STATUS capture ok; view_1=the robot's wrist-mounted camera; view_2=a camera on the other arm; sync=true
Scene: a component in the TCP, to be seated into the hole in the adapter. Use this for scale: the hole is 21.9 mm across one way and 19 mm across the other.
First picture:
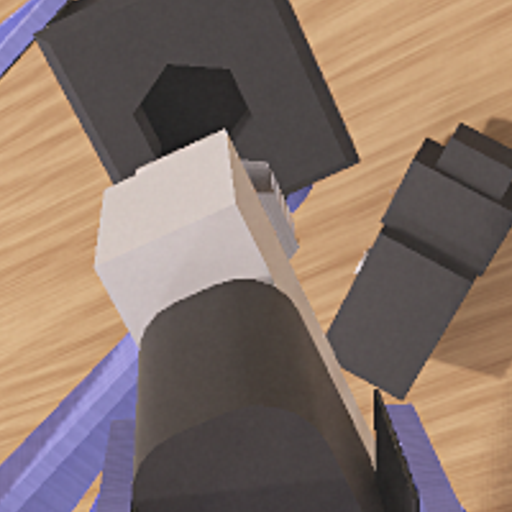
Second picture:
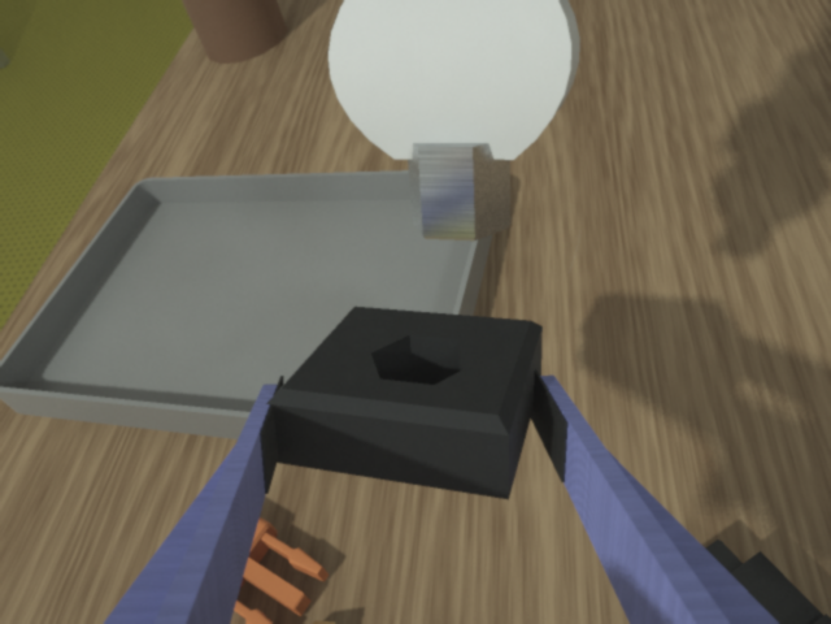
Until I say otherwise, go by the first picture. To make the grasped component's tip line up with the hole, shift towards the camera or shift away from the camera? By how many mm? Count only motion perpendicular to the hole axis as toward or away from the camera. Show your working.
The first picture: tip at (232, 206), hole at (194, 118)
The second picture: tip at (460, 226), hole at (421, 358)
Let g be the gap along the axis, d the offset away from the first picture's camera, and s the offset to the right in the first picture
s ≈ 5.3 mm
In the first picture it looks 14.2 mm out along the axis: 0.29 g + 0.96 d - 0.04 s = 14.2
In the second picture it looks 23.9 mm out along the axis: 0.88 g - 0.31 d + 0.37 s = 23.9
Solving: g = 27.3 mm, d = 6.8 mm
Final answer: towards, 6.8 mm
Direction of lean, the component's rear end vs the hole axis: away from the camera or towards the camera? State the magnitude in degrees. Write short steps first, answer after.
Tip at (232, 206)
50 mm back along its center line: (249, 339)
If it were straight, that would be at (247, 343)
The difference has a component of 3.8 px towards the camera
At about 7.06 px/mm, that's 3.8 / 7.06 = 0.5 mm
Its rear end leans asin(0.5 / 50) = 1° that way, so its tip points away from the camera
Final answer: towards, 1°
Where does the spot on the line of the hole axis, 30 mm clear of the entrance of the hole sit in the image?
(196, 173)
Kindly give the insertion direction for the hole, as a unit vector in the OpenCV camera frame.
[-0.04, -0.40, 0.91]
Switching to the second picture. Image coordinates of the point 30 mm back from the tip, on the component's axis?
(454, 55)
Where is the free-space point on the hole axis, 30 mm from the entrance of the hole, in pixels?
(412, 215)
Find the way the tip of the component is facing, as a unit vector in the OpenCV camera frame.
[0.06, 0.91, 0.40]
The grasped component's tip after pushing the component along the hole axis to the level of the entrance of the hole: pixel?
(464, 356)
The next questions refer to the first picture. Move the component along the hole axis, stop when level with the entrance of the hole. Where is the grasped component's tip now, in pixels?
(227, 153)
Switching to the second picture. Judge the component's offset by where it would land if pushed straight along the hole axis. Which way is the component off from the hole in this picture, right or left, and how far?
Right, 8.7 mm
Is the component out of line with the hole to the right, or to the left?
right
